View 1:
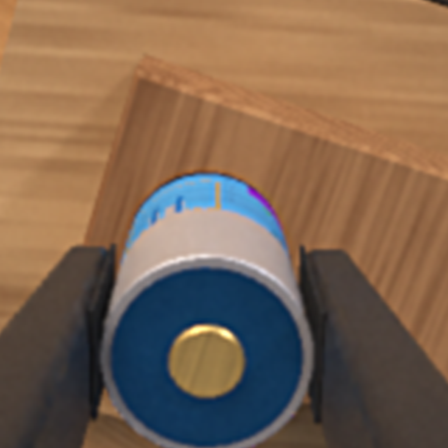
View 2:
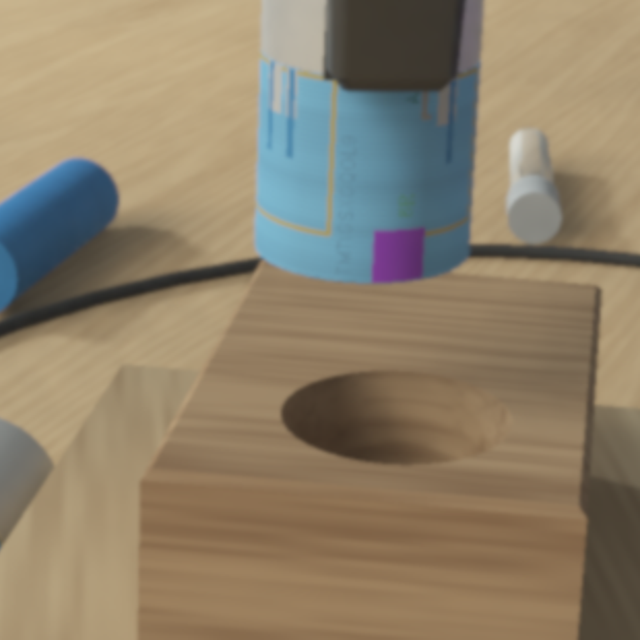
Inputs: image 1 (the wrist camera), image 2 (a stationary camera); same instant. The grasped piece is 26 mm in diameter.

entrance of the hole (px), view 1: (205, 248)
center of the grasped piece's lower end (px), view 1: (206, 251)
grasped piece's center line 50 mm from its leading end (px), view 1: (206, 360)
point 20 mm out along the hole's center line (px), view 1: (205, 279)
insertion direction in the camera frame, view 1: [0.01, -0.31, 0.95]
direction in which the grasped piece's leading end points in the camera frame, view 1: [0.01, -0.31, 0.95]
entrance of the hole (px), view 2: (397, 415)
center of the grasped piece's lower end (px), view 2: (362, 249)
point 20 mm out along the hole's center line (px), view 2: (405, 264)
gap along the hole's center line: 21.9 mm
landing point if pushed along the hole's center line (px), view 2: (354, 416)
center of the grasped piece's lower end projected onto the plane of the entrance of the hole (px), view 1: (206, 220)
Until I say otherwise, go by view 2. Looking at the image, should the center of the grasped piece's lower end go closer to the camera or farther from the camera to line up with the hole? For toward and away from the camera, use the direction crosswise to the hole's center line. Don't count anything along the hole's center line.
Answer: farther
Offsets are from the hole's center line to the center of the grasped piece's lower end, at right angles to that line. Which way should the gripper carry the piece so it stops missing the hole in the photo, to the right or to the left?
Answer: It should carry it to the right.
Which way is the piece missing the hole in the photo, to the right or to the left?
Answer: It's missing it to the left.
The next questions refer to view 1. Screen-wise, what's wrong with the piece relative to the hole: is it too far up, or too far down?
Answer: It's too far up on the screen.
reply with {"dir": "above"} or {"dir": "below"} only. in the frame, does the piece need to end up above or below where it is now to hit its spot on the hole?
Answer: {"dir": "below"}
